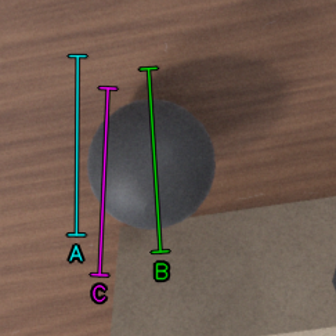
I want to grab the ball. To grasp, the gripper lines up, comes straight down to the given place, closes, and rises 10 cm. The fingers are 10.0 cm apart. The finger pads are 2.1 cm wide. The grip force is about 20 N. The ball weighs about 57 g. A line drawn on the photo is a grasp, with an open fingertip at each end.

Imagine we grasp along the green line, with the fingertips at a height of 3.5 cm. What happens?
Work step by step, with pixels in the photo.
Open fingertips: (148, 68) and (160, 251)
Way in: clear.
The fingers overlap it by 2.1 cm from their tips.
Width at the pads: 5.4 cm
Once gripped, the pads press on it about 10° from head-on.
Weight: about 57 g
Center of mass: (151, 162), 0.2 cm horizontally from the middle of where it's gripped
The pads can hold that.
Answer: It's held firmly, and lifts cleanly.
